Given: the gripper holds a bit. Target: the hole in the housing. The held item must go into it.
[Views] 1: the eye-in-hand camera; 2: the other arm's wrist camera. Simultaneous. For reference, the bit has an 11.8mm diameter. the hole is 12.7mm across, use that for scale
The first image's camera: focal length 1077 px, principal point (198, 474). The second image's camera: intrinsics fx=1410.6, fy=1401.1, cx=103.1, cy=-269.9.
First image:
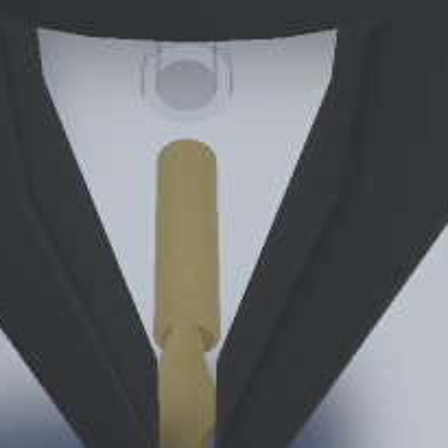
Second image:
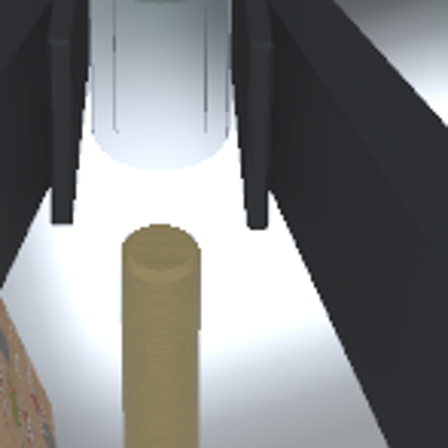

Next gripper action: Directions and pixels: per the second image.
It's lined up and straight, so push it straight in.
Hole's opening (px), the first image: (186, 85)
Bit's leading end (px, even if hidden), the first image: (186, 158)
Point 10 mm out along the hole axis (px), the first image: (186, 118)
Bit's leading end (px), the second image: (160, 246)
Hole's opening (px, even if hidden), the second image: (160, 124)
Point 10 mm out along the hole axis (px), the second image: (160, 181)
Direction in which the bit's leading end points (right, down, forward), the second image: [-0.02, -0.92, -0.39]
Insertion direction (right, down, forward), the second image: [-0.02, -0.92, -0.39]
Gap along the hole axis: 22 mm
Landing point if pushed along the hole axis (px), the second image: (160, 124)
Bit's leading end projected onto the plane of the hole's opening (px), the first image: (186, 85)
